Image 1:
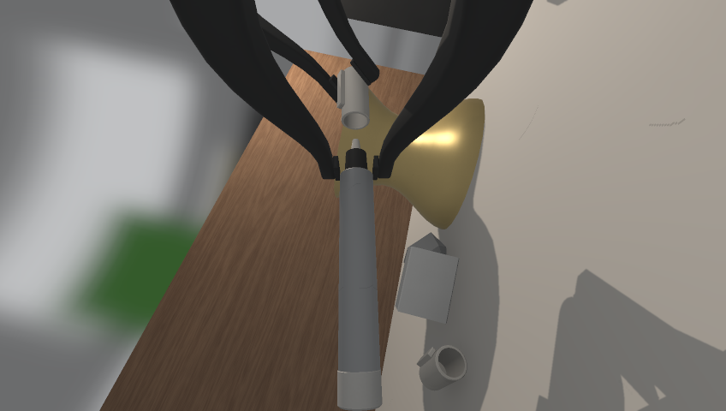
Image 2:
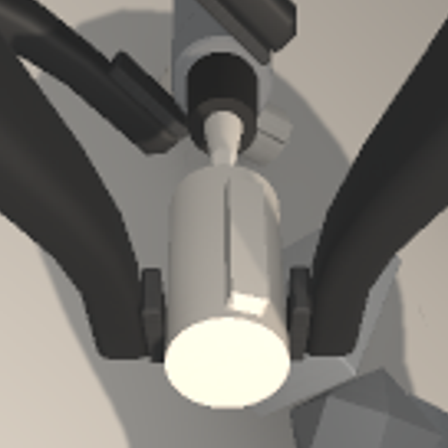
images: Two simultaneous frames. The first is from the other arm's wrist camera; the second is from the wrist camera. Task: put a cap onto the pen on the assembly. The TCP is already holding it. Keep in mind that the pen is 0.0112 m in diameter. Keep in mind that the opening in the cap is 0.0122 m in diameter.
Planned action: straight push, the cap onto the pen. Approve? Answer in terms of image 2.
Yes. It's lined up and straight, so guide it straight on.
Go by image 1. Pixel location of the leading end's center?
(355, 121)
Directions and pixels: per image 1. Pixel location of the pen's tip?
(355, 140)
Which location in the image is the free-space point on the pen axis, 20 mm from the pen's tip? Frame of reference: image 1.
(355, 108)
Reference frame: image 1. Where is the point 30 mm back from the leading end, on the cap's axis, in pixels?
(354, 77)
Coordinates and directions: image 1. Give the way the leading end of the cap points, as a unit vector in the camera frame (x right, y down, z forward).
[0.02, 0.92, -0.39]
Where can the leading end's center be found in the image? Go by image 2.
(224, 209)
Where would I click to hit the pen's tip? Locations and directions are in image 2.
(223, 158)
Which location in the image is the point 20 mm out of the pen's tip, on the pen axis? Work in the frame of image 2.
(225, 246)
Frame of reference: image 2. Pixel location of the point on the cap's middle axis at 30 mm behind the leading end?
(227, 362)
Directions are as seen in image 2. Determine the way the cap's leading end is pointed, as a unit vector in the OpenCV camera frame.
[-0.04, -0.75, 0.65]
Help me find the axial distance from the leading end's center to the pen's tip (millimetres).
11.8 mm
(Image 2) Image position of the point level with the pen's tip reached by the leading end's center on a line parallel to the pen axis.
(223, 158)
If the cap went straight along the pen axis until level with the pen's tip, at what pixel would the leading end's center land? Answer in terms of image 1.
(355, 140)
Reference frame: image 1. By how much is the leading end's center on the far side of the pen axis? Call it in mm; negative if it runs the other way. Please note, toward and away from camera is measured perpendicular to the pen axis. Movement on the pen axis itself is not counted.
0.0
